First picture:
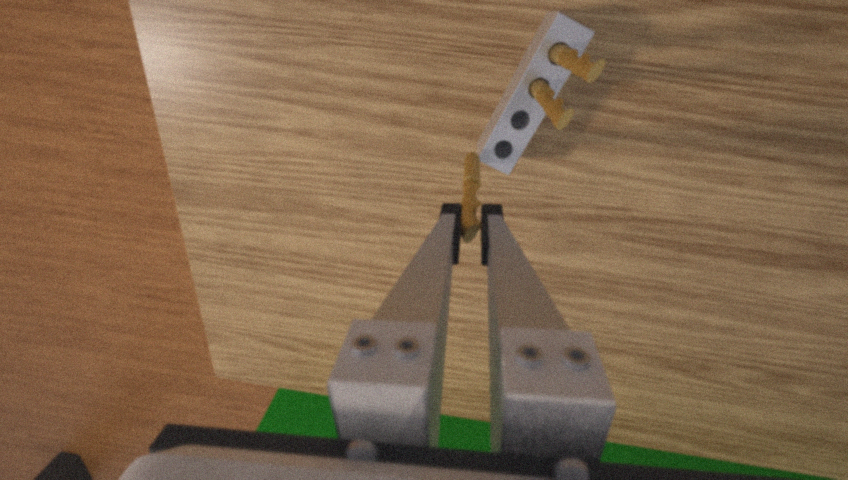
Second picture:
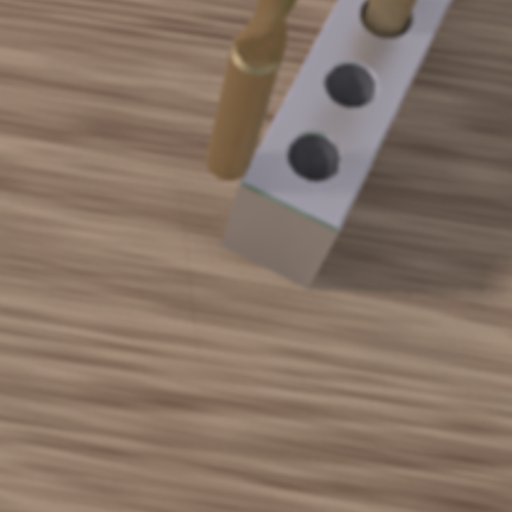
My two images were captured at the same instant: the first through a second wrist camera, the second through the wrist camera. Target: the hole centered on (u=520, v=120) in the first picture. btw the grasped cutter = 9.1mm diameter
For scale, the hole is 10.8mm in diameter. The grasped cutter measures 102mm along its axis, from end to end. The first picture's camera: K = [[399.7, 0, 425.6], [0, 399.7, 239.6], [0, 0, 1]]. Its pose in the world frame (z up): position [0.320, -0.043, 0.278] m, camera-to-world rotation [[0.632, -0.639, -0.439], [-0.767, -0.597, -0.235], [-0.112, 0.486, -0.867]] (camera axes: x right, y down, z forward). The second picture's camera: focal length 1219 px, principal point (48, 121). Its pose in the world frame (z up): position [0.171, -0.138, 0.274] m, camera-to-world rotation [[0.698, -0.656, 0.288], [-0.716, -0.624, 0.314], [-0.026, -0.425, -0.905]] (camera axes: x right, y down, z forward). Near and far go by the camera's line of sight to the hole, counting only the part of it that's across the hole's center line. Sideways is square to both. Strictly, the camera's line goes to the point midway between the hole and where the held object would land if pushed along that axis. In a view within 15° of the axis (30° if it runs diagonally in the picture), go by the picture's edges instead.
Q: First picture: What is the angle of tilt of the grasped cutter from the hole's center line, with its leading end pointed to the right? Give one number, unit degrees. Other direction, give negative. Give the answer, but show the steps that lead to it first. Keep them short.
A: Leading end at (472, 158)
50 mm back along its center line: (471, 187)
If it were straight, that would be at (471, 190)
The difference has a component of 1.3 px to the right
At about 2.05 px/mm, that's 1.3 / 2.05 = 0.6 mm
Its tail end leans asin(0.6 / 50) = 1° that way, so its leading end points to the left
Answer: -1
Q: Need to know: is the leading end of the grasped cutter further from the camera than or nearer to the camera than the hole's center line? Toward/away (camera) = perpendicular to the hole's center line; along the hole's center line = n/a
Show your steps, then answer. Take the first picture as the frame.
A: The first picture: leading end at (472, 158), hole at (520, 120)
The second picture: leading end at (227, 162), hole at (351, 84)
Let g be the gap along the axis, d the offset away from the first picture's camera, and s the offset to the right in the first picture
s ≈ -30.7 mm
In the first picture it looks 8.1 mm out along the axis: 0.24 g + 0.94 d + 0.25 s = 8.1
In the second picture it looks -24.3 mm out along the axis: 0.49 g - 0.72 d + 0.49 s = -24.3
Solving: g = 4.2 mm, d = 15.7 mm
Answer: Further
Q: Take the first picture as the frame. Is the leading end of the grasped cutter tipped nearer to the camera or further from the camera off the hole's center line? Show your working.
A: Leading end at (472, 158)
50 mm back along its center line: (471, 187)
If it were straight, that would be at (471, 190)
The difference has a component of 2.9 px nearer to the camera
At about 1.91 px/mm, that's 2.9 / 1.91 = 1.5 mm
Its tail end leans asin(1.5 / 50) = 2° that way, so its leading end points further from the camera
Answer: Further
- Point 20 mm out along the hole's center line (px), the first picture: (524, 128)
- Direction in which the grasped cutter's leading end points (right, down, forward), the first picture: [0.11, -0.46, 0.88]
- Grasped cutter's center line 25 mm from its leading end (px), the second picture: (242, 105)
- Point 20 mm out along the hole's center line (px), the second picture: (371, 38)
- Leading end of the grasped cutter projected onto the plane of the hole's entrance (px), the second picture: (225, 171)
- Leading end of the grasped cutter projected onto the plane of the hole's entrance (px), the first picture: (472, 156)
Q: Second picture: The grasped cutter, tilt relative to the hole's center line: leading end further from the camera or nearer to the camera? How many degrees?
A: 2° nearer
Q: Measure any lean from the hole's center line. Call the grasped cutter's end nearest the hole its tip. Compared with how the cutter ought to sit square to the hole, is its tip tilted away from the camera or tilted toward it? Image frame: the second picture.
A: Toward it
